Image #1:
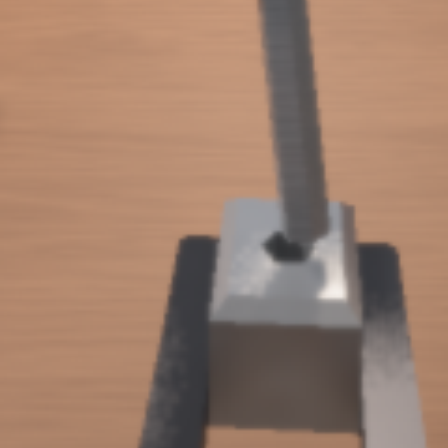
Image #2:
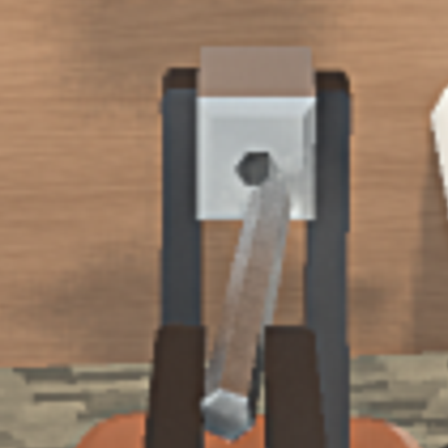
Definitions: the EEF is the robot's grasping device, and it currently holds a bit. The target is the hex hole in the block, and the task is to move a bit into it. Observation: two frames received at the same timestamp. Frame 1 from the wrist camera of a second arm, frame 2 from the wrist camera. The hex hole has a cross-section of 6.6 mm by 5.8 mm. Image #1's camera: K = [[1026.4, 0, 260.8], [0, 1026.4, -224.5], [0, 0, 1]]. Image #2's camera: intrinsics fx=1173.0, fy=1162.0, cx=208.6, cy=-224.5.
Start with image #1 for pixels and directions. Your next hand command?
Swing the bit's rear end 7° right and 11° towards the camera, pivoting on its tip. Twist it 14° counterclockwise, as seen from its rear end. Shift the bit 0.20 cm left and 0.22 cm away from the camera. Then push it straight in.
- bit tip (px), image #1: (306, 234)
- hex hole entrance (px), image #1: (289, 246)
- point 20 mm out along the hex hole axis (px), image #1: (292, 95)
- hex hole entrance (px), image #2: (257, 169)
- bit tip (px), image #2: (271, 198)
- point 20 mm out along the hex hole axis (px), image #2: (259, 266)
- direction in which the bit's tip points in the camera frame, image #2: [0.15, -0.12, 0.98]
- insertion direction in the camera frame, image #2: [0.02, -0.31, 0.95]
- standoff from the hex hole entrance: 0.35 cm
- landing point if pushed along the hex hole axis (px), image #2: (270, 182)
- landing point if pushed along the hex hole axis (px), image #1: (305, 260)

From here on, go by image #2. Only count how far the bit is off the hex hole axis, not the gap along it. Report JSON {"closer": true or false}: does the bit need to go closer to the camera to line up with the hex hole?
{"closer": true}

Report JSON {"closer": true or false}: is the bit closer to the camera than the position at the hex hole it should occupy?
{"closer": false}

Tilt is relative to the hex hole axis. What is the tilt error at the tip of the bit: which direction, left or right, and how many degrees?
Right, 7°

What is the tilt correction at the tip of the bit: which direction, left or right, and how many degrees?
Left, 7°
